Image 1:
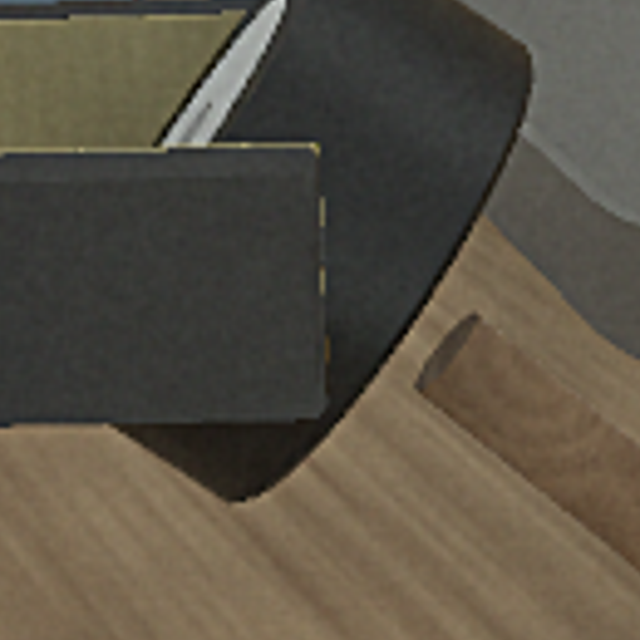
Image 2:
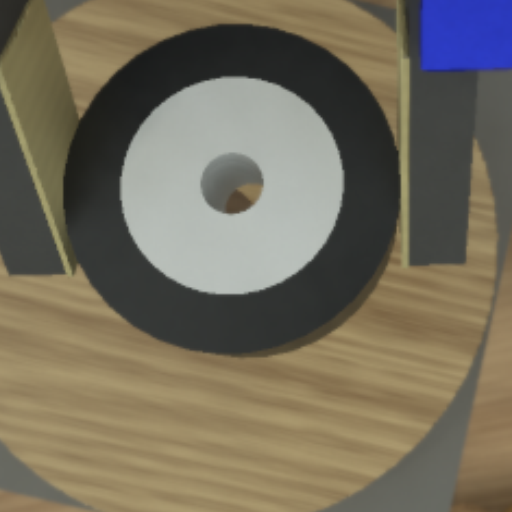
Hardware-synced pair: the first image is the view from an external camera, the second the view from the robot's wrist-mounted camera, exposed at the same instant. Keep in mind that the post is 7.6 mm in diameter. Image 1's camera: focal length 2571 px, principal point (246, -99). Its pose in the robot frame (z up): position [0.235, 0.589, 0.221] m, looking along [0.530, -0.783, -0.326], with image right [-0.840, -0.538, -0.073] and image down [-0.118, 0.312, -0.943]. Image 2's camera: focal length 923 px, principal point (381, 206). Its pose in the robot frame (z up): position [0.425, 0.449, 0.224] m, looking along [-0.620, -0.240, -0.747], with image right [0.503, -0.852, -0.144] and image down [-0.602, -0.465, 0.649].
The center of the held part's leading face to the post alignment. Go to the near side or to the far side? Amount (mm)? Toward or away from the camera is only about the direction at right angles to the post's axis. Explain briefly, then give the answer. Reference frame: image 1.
Leading end at (380, 274), post at (446, 351)
Gap along the axis ≈ 7.1 mm
Pushed straight on, it lands at (448, 329)
Its miss has a component of 11.5 px to the far side
Scale that way ≈ 2.69 px/mm
Offset = 11.5 / 2.69 = 4.3 mm
Answer: Near side, 4.3 mm
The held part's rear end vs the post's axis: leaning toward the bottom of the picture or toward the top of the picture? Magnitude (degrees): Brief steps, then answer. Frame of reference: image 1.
Leading end at (380, 274)
10 mm back along its center line: (276, 204)
If it were straight, that would be at (282, 195)
The difference has a component of 11.0 px toward the bottom of the picture
At about 12.68 px/mm, that's 11.0 / 12.68 = 0.9 mm
Its rear end leans asin(0.9 / 10) = 5° that way, so its leading end points toward the top of the picture
Answer: Down, 5 degrees
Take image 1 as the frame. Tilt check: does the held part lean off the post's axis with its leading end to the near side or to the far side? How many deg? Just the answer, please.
Far side, 1 degree
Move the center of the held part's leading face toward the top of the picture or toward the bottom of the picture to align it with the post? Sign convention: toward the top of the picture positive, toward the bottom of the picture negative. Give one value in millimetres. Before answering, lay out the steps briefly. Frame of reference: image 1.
Leading end at (380, 274), post at (446, 351)
Gap along the axis ≈ 7.1 mm
Pushed straight on, it lands at (448, 329)
Its miss has a component of 18.9 px toward the top of the picture
Scale that way ≈ 12.77 px/mm
Offset = 18.9 / 12.77 = 1.5 mm
Answer: -1.5
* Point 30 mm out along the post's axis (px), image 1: (146, 109)
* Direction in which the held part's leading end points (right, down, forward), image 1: [0.82, 0.56, 0.07]
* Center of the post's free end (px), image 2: (227, 212)
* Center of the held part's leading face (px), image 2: (252, 210)
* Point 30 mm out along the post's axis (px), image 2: (197, 187)
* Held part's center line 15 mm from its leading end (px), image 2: (236, 189)
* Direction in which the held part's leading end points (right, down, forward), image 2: [0.00, 0.19, 0.98]
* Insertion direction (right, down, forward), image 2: [-0.04, 0.11, 0.99]
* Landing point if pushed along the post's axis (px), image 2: (256, 215)
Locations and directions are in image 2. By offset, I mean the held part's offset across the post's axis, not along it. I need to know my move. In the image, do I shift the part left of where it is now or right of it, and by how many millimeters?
Left of it, 4.5 mm
